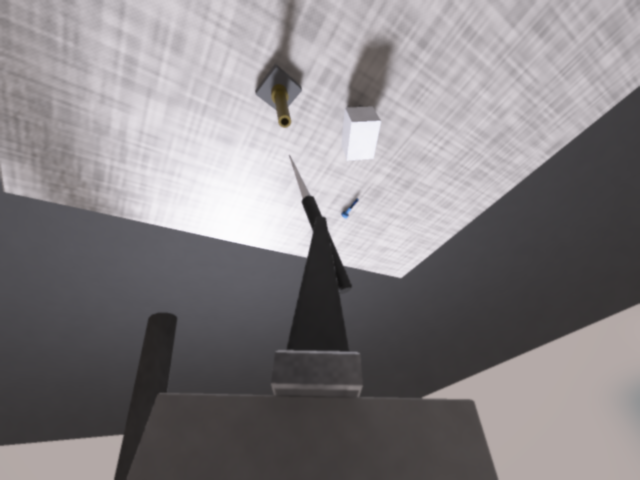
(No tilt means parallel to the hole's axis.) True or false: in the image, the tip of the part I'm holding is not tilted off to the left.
False
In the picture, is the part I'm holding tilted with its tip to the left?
Yes
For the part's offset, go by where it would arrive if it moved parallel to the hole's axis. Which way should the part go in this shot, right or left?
It should go right.
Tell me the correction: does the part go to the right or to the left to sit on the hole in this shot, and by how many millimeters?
To the right, 1.1 millimeters
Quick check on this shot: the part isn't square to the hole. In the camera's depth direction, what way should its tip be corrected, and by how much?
Away from the camera, 7.7°
